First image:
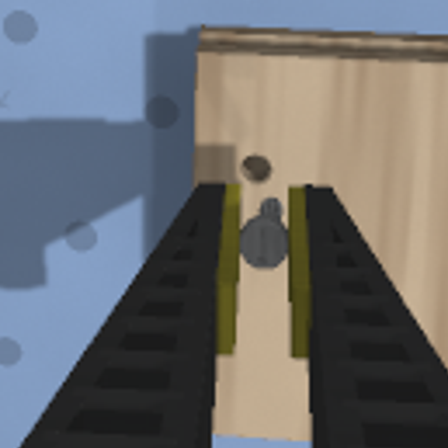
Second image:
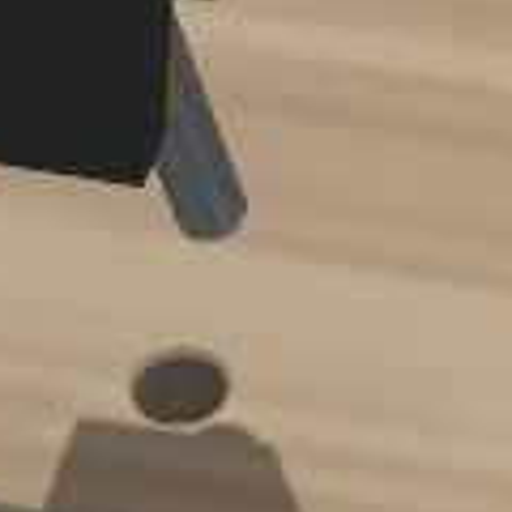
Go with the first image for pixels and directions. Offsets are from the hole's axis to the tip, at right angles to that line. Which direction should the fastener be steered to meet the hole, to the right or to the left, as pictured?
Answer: It should be steered to the left.
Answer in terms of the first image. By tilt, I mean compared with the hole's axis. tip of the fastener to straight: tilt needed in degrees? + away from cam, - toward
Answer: -11°
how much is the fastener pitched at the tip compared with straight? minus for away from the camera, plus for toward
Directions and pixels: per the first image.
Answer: -11°
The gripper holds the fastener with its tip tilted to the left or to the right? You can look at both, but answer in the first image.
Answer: The tip is tilted to the right.
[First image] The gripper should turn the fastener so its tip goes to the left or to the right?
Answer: So the tip goes to the left.
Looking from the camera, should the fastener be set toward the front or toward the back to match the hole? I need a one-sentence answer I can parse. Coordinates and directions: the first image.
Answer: It should be set toward the front.
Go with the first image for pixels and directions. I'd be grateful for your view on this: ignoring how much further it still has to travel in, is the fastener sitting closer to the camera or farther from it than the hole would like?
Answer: farther
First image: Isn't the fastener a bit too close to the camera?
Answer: No
